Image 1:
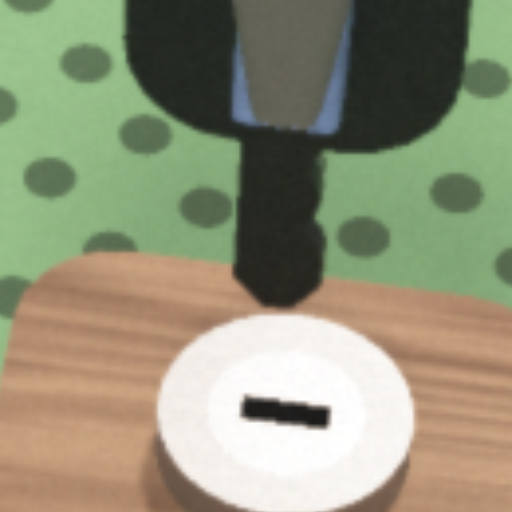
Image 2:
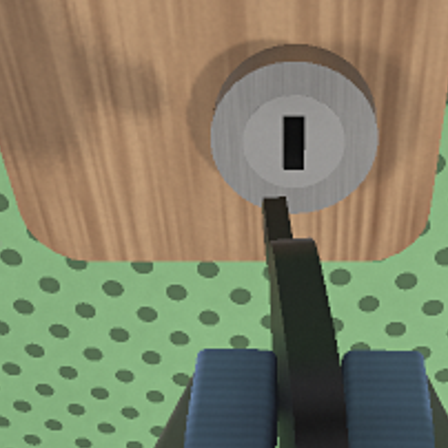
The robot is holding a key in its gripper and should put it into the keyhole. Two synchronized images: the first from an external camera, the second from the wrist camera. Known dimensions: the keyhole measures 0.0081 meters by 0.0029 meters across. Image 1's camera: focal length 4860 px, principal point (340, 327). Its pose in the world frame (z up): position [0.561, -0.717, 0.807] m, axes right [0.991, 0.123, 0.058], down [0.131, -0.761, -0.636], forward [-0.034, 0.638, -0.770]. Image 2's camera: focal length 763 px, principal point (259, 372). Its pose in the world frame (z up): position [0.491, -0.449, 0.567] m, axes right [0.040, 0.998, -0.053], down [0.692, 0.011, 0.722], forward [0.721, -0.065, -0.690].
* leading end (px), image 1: (278, 298)
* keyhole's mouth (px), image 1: (285, 412)
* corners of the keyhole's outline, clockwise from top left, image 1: (242, 394), (333, 406), (329, 431), (238, 419)
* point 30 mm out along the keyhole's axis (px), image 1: (303, 187)
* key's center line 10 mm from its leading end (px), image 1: (284, 210)
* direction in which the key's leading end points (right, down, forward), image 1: [-0.06, 0.73, 0.69]
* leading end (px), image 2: (273, 211)
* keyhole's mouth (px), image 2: (293, 143)
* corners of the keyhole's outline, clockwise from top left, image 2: (282, 115), (304, 115), (304, 169), (283, 170)
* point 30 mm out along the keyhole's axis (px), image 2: (287, 286)
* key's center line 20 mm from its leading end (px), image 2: (289, 324)
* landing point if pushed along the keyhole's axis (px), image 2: (278, 135)
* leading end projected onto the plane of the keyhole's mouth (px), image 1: (268, 428)

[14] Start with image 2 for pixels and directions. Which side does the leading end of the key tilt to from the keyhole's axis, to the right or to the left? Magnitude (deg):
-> 7 degrees left

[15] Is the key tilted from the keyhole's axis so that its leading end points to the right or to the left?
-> left

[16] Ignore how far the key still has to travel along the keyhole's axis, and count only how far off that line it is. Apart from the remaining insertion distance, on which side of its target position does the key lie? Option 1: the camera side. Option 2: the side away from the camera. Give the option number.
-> 1

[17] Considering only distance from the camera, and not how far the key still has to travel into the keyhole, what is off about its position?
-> It is too close to the camera

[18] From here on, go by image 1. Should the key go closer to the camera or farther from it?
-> Farther

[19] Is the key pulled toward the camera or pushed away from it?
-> pulled
